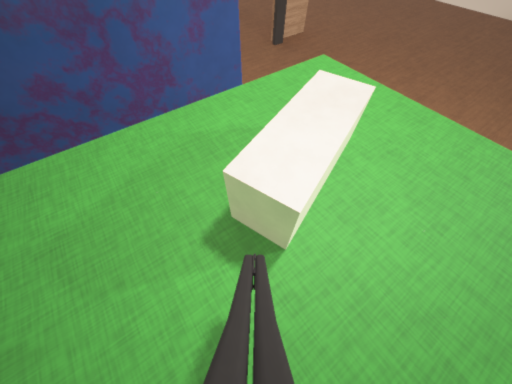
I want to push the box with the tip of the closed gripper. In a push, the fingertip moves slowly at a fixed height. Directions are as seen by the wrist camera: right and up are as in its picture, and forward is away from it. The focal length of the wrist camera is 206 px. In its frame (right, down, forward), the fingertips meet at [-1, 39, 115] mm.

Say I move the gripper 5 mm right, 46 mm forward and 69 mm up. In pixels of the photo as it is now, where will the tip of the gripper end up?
[261, 153]

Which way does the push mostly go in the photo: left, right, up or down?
up

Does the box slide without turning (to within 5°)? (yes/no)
no
